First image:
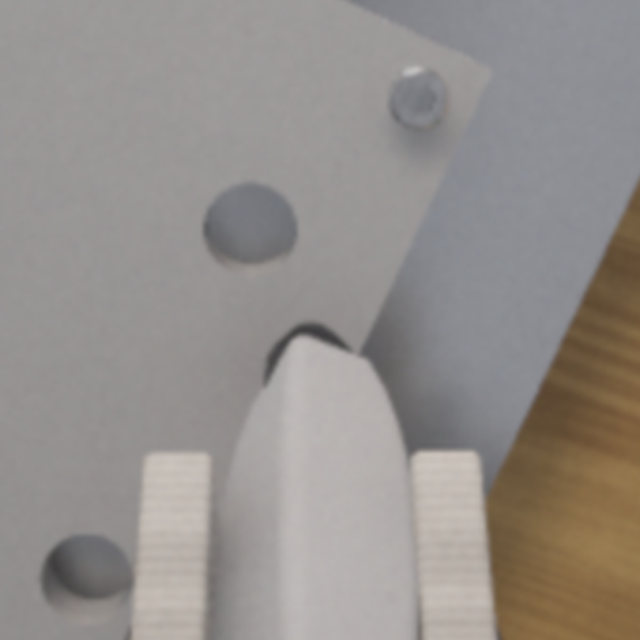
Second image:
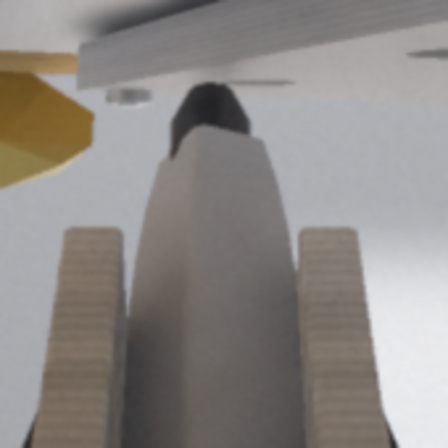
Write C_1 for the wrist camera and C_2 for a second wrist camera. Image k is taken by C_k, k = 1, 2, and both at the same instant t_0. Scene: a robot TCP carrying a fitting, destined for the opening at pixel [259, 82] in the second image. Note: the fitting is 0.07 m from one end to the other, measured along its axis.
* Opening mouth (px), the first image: [250, 229]
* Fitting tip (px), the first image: [310, 343]
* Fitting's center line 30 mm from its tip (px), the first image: [312, 583]
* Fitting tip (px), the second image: [210, 94]
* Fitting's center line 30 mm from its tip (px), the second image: [210, 411]
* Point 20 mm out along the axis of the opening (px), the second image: [262, 271]
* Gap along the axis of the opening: 2 mm
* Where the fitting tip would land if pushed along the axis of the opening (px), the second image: [210, 75]
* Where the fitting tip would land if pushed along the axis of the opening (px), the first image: [310, 338]
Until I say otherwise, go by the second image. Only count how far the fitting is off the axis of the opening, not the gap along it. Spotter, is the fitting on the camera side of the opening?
Yes
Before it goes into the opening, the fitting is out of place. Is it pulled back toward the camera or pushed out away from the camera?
Pulled back
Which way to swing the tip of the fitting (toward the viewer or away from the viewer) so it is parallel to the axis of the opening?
Toward
